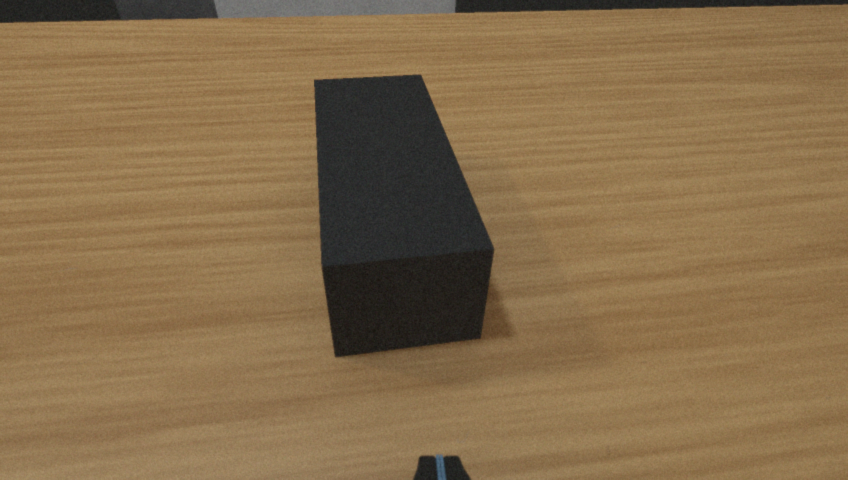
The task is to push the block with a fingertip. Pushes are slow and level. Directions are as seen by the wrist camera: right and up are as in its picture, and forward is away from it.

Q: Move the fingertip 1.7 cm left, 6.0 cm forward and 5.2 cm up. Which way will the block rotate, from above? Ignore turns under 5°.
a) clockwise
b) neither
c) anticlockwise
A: b
